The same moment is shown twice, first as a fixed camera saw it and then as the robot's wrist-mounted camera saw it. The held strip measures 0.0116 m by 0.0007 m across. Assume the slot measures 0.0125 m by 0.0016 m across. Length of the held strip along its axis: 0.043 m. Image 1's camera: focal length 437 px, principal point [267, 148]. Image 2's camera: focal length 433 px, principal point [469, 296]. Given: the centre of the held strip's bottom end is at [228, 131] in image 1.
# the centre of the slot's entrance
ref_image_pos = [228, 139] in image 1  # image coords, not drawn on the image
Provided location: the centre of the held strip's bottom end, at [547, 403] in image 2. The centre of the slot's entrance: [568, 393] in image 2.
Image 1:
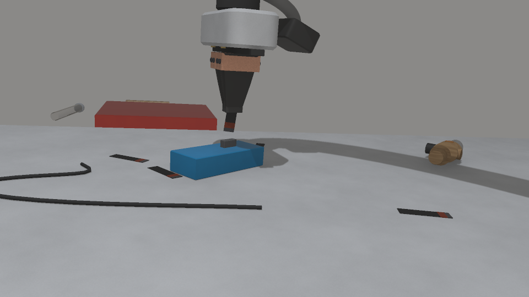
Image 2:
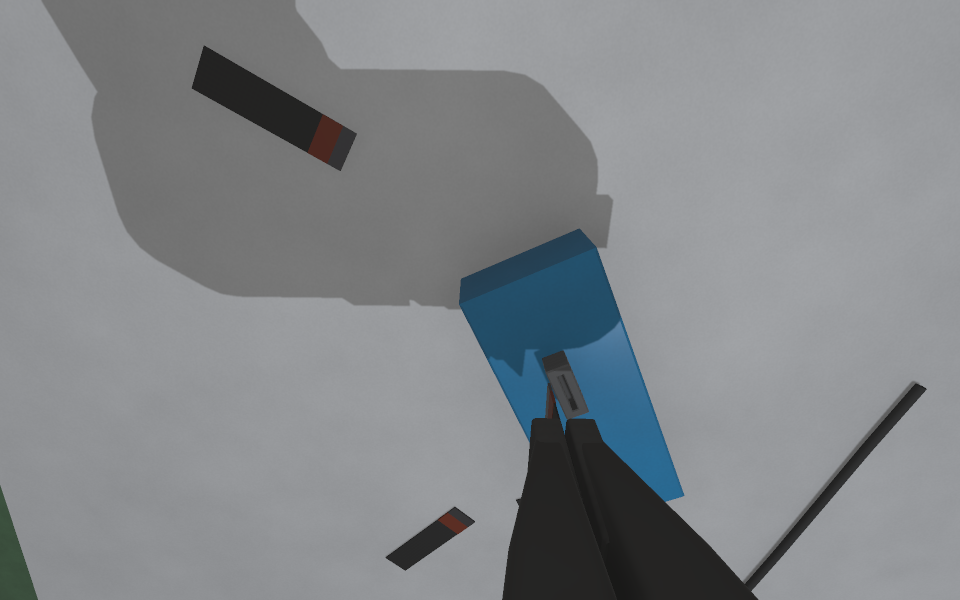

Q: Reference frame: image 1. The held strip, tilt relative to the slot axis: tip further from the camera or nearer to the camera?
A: Nearer
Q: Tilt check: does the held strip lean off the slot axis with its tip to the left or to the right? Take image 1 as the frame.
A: Left
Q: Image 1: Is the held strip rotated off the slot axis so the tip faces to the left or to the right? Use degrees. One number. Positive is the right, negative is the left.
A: -6
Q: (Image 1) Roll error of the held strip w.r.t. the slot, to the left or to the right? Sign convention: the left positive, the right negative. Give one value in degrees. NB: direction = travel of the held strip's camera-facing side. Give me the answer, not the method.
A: 25
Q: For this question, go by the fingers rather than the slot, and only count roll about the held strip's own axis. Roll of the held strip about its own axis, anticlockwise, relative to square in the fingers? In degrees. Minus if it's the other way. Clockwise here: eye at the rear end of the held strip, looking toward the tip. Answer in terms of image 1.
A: 0
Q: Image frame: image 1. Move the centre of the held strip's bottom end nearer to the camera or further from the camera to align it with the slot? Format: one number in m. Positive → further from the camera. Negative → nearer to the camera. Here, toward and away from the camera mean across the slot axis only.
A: -0.007
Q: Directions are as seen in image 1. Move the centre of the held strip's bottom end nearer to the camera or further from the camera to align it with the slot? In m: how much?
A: Nearer, 0.007 m
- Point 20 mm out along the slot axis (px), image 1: [229, 120]
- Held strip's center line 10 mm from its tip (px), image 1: [230, 122]
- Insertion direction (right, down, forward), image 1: [-0.07, 0.97, 0.22]
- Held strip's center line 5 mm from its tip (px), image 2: [550, 413]
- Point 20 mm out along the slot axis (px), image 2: [585, 444]
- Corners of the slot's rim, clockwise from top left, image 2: [557, 377], [563, 374], [578, 409], [572, 411]
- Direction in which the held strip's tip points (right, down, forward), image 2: [0.04, -0.27, 0.96]
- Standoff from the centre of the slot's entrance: 0.007 m
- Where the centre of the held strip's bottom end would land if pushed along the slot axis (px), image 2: [543, 387]
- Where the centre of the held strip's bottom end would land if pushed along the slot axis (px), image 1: [228, 138]
